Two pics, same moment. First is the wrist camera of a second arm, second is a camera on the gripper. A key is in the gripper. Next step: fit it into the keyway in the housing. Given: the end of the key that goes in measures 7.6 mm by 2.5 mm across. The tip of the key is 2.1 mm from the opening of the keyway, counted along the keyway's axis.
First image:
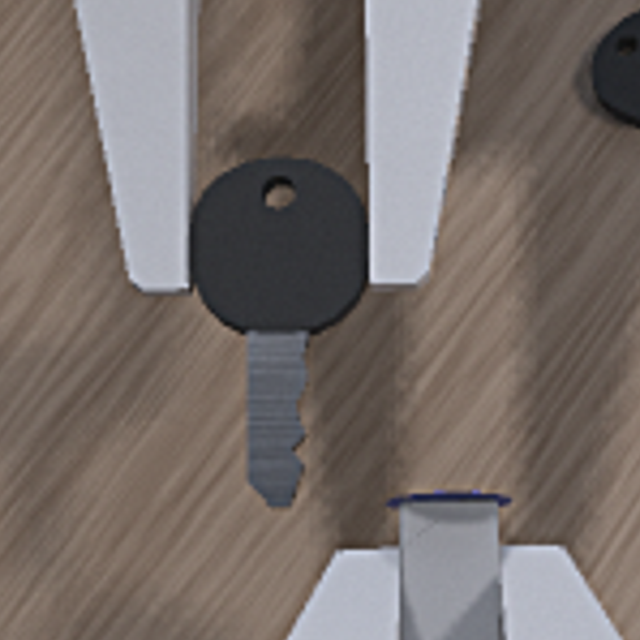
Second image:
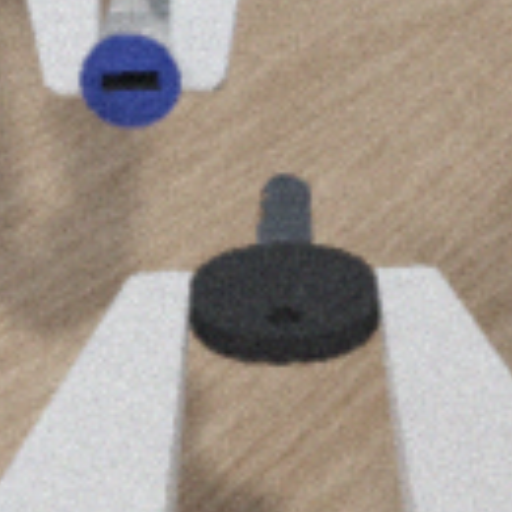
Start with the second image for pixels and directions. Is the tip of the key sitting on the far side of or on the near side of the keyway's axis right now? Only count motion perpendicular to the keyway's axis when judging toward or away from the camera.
far side
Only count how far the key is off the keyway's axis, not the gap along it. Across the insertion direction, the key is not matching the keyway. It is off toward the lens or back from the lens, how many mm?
Back from the lens, 11.7 mm.
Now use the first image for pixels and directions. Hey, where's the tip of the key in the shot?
(281, 507)
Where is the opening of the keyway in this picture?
(448, 502)
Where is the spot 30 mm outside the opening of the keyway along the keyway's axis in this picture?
(442, 232)
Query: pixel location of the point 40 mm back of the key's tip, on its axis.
(280, 179)
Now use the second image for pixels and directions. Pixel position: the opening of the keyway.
(130, 81)
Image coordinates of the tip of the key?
(281, 182)
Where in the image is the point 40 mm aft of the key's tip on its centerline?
(285, 340)
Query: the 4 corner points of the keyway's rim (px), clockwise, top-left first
(100, 72), (159, 70), (160, 89), (101, 91)
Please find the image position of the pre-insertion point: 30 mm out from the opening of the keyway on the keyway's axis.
(107, 178)
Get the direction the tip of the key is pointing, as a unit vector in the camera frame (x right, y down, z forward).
[0.00, -0.41, 0.91]
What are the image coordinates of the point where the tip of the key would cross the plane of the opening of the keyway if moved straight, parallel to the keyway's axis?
(280, 176)
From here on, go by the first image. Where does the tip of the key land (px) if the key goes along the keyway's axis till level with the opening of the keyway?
(281, 525)
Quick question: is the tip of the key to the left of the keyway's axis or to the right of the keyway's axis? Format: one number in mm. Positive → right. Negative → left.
-18.5
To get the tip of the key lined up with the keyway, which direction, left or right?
right
